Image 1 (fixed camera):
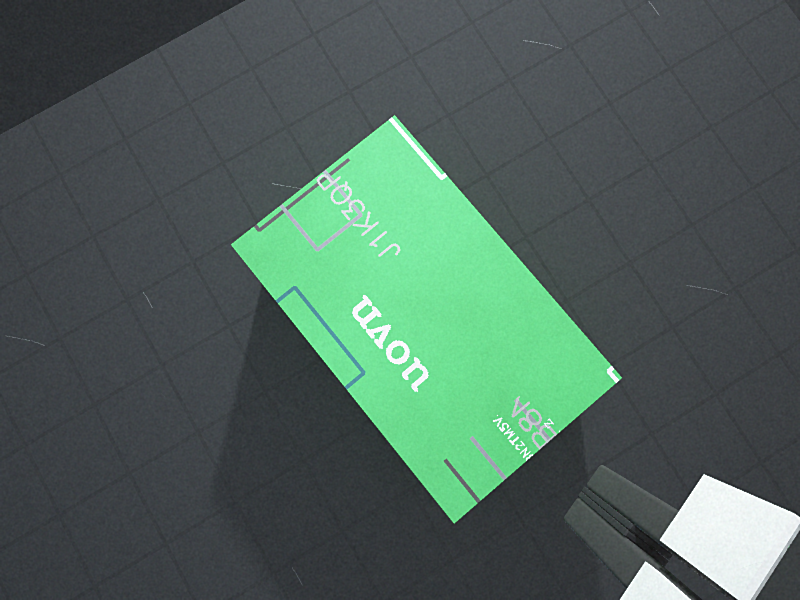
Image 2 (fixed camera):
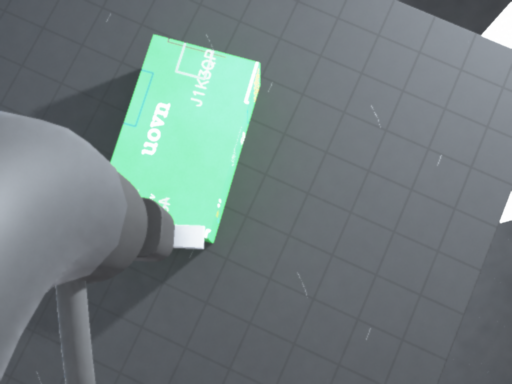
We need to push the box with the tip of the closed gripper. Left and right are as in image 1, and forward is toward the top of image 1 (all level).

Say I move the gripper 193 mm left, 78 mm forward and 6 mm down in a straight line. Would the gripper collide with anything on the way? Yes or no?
No
